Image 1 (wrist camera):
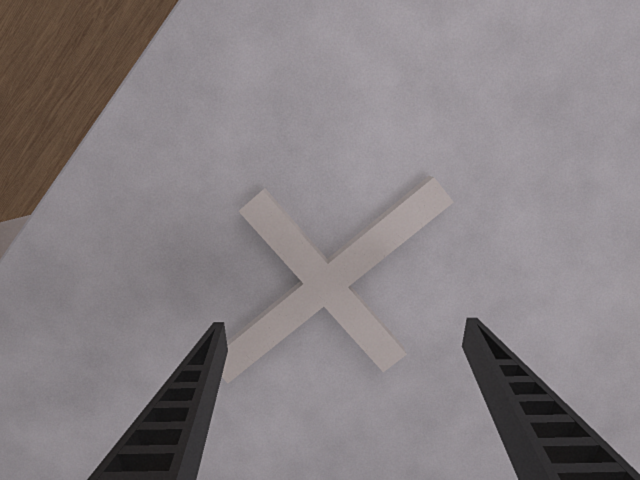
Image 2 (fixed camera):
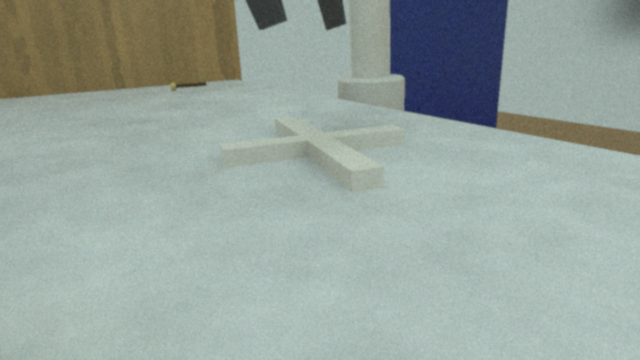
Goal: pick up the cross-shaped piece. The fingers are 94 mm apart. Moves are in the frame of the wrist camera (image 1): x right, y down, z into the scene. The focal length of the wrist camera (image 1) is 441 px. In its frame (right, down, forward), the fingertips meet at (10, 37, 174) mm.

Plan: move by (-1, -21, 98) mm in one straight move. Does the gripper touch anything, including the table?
Yes.

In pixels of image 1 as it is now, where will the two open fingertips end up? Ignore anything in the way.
(258, 267) and (411, 264)
